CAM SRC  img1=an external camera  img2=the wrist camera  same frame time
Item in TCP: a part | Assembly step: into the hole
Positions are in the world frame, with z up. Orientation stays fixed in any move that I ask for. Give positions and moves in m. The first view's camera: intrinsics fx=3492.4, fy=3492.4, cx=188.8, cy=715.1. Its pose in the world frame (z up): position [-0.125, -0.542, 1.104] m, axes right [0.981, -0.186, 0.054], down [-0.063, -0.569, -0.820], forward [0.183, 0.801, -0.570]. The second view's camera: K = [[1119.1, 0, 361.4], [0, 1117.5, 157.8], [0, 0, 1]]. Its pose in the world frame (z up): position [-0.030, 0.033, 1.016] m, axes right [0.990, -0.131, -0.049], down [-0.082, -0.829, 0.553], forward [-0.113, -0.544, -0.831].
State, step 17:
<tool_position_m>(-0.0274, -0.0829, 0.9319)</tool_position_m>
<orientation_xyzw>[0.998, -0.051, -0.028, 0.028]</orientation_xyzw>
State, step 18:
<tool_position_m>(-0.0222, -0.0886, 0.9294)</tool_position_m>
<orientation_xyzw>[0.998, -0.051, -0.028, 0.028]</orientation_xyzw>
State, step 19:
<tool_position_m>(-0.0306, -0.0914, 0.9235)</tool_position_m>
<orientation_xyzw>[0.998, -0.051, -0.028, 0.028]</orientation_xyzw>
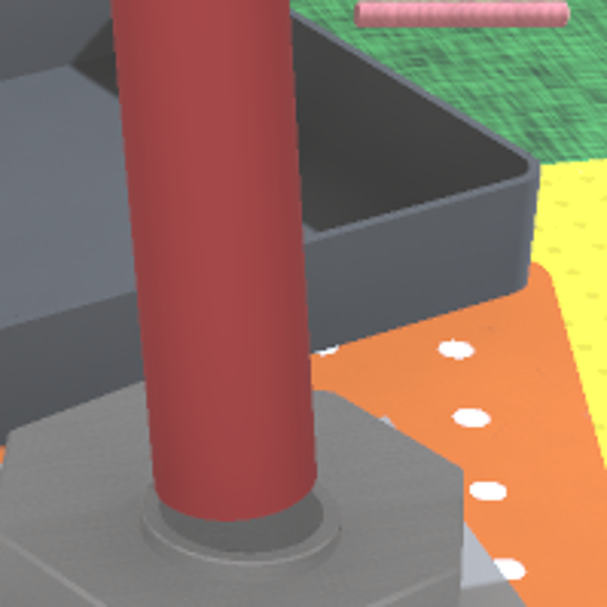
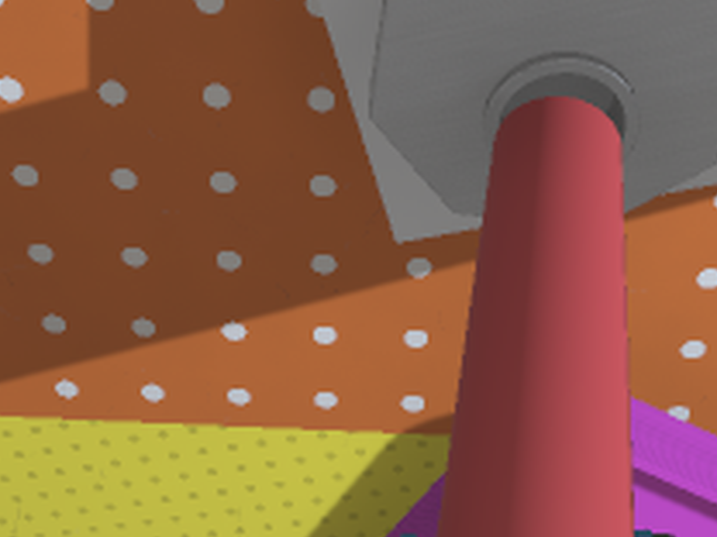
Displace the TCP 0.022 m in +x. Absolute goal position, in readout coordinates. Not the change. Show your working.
Now at (-0.0306, -0.0914, 0.9235)
Move by (0.0220, 0.0000, 0.0000)
x: -0.0306 + 0.0220 = -0.0086
y: -0.0914 + 0.0000 = -0.0914
z: 0.9235 + 0.0000 = 0.9235
So: (-0.0086, -0.0914, 0.9235)

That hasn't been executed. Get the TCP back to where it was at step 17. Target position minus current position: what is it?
(0.0032, 0.0085, 0.0084)
